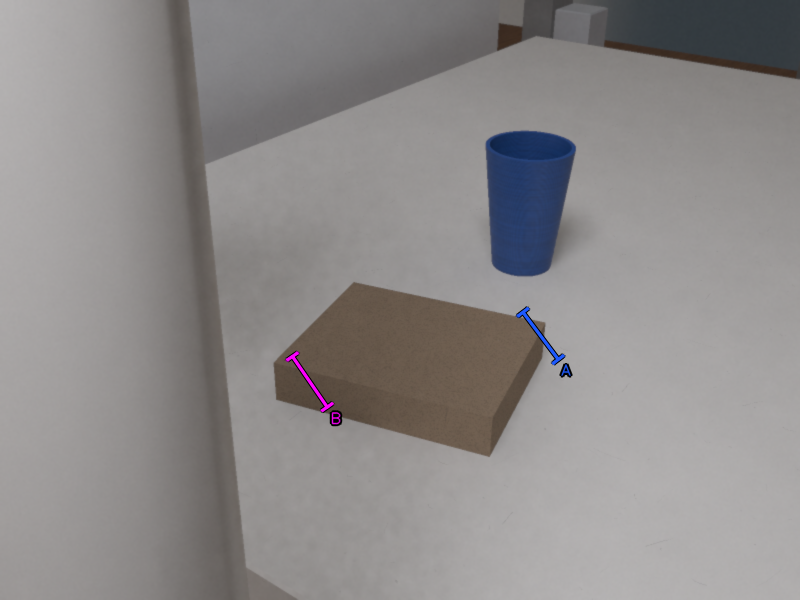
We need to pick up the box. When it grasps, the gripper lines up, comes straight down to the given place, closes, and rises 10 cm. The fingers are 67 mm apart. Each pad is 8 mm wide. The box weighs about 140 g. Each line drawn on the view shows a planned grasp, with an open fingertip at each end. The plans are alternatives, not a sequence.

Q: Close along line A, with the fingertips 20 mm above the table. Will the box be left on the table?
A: Yes.

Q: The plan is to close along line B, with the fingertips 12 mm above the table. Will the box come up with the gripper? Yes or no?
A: No
